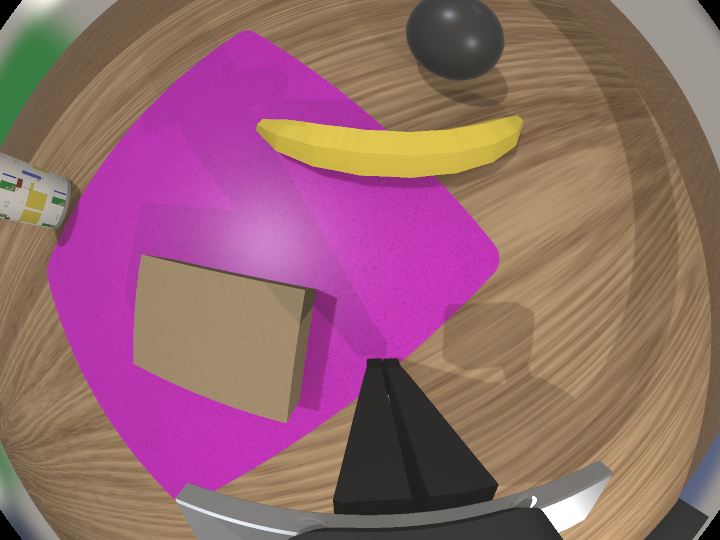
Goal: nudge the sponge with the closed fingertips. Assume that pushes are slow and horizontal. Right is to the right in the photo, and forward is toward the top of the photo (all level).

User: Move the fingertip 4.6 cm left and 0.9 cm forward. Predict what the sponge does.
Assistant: It slides along with almost no turn.
